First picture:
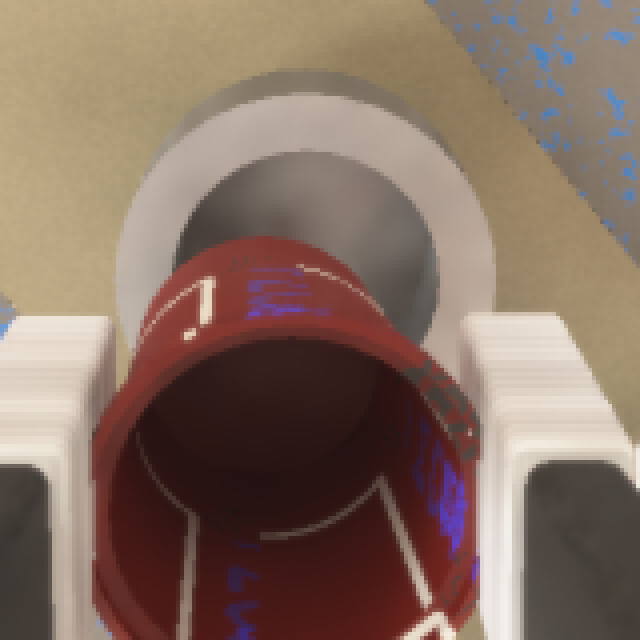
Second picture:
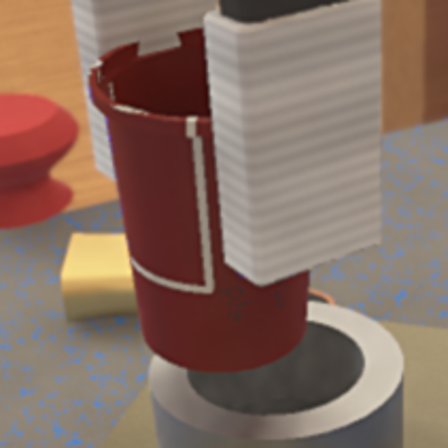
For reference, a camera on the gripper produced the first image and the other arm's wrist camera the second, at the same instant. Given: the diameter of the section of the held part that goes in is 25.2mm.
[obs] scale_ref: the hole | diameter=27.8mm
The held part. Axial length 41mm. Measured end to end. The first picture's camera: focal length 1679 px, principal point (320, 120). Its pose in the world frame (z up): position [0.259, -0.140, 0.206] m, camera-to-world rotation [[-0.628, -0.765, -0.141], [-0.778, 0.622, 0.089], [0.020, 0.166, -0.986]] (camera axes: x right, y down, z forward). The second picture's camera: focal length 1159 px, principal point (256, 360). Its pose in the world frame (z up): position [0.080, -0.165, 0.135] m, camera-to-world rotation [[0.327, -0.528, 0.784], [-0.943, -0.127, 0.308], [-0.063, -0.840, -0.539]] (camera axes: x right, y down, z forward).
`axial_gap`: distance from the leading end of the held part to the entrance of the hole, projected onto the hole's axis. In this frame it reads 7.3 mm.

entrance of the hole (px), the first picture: (305, 282)
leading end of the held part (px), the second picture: (224, 324)
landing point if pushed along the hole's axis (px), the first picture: (263, 337)
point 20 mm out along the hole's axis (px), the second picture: (267, 248)
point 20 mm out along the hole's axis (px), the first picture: (308, 338)
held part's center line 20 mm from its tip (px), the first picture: (274, 427)
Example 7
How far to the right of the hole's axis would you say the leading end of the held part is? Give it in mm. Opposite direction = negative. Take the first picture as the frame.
-4.4
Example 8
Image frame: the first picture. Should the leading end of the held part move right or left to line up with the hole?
right
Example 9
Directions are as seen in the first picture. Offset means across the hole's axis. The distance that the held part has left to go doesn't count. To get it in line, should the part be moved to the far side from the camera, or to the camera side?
To the camera side, 6.0 mm.
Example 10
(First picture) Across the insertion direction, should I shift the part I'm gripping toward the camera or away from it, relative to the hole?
I should shift it toward the camera.
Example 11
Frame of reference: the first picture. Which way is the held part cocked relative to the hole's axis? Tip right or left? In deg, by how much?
4° left
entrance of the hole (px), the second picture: (275, 363)
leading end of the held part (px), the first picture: (262, 359)
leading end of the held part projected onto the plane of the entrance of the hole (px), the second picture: (228, 364)
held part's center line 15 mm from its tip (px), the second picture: (220, 238)
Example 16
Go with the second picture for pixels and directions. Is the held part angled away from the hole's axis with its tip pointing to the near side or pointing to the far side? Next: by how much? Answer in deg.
3° to the far side
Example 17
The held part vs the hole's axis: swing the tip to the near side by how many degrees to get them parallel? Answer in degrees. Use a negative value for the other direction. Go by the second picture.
3
